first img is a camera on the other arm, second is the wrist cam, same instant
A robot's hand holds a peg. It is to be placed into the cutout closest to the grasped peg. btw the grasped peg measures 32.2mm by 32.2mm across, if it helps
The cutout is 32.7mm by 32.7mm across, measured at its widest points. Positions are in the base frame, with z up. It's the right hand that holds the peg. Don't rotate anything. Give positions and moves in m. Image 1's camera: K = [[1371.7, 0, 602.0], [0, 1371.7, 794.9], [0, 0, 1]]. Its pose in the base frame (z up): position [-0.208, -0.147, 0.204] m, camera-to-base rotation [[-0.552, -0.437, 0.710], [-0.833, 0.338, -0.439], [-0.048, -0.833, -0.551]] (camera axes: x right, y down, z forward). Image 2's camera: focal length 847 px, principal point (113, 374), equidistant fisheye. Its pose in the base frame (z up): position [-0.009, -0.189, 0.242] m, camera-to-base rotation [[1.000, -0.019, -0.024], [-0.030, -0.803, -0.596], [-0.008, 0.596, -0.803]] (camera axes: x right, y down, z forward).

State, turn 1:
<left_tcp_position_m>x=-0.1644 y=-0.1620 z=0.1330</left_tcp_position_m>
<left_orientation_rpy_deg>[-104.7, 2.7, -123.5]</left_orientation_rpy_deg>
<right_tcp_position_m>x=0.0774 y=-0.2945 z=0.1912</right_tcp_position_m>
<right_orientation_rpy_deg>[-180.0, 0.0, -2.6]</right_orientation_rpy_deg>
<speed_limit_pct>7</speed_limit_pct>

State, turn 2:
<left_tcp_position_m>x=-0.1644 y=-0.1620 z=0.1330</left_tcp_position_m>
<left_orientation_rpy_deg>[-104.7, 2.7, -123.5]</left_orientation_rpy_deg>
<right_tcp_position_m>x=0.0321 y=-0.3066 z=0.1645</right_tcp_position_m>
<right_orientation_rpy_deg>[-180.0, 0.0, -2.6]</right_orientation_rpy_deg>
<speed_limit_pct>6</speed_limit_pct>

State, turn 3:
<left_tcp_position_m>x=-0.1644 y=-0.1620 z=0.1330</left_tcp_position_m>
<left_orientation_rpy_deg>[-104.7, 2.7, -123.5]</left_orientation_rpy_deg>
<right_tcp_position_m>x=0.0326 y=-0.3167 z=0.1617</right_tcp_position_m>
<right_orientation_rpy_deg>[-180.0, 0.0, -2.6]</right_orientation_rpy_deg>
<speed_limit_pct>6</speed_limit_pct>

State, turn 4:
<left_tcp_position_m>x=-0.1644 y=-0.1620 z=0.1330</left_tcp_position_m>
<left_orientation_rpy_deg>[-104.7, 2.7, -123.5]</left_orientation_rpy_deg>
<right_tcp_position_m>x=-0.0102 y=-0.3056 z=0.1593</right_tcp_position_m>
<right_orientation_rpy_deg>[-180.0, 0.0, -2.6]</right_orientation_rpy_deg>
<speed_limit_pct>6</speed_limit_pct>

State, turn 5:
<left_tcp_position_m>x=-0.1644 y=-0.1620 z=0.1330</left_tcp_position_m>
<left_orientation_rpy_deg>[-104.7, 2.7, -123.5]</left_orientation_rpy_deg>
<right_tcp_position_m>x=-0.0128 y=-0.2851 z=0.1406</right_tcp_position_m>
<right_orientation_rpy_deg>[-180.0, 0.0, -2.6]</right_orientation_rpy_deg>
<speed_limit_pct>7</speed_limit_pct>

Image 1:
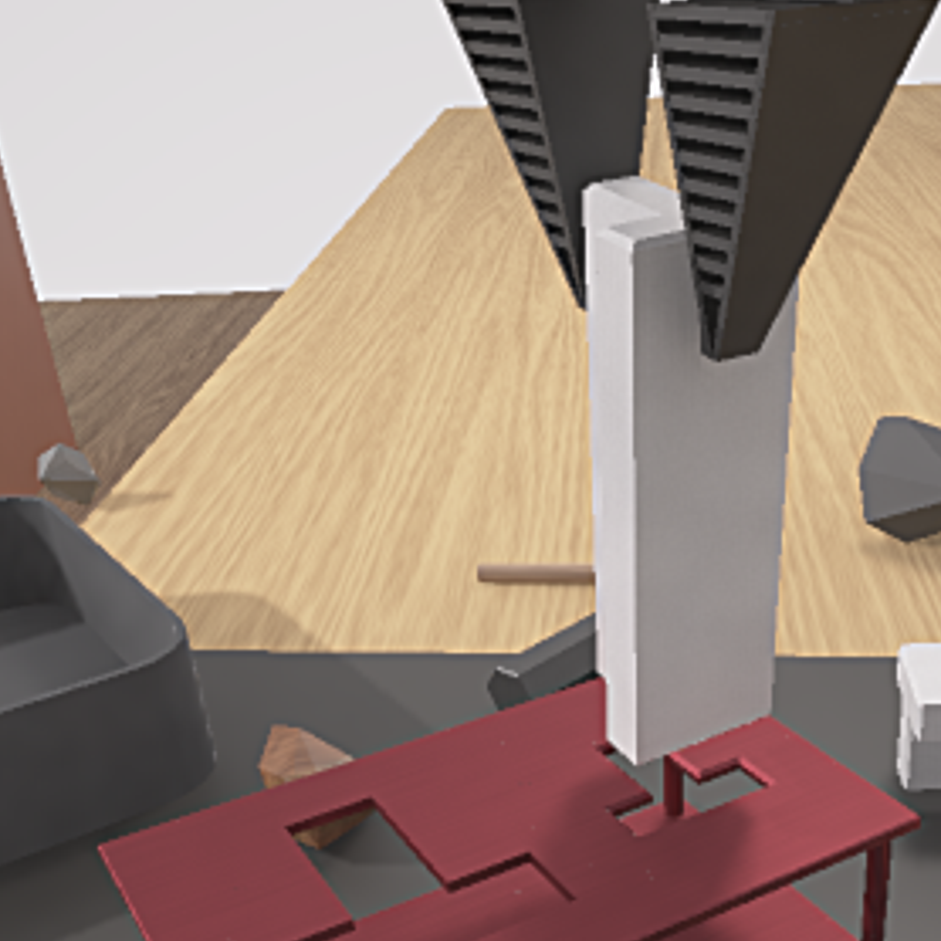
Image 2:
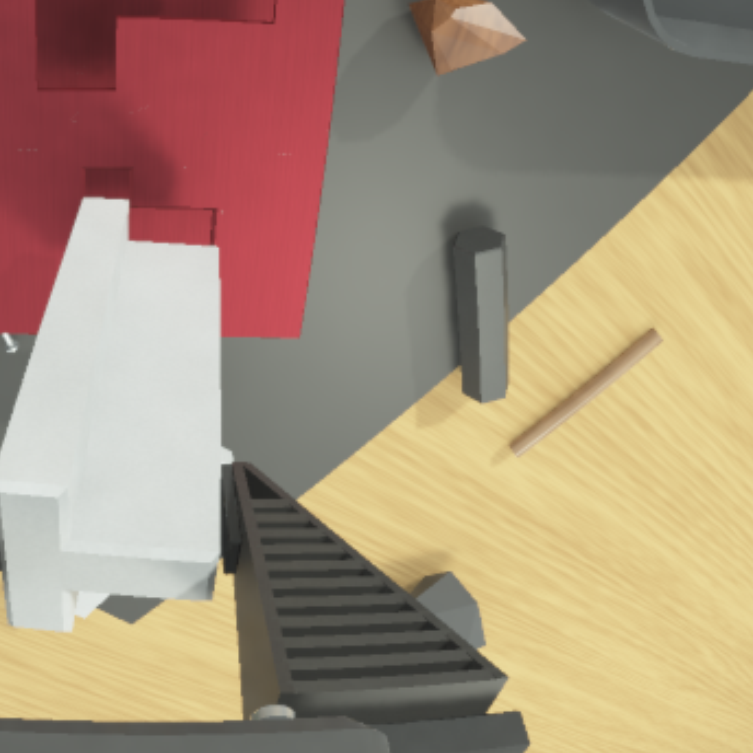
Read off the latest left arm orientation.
[-104.7, 2.7, -123.5]

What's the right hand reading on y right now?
-0.2851

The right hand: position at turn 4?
x=-0.0102 y=-0.3056 z=0.1593
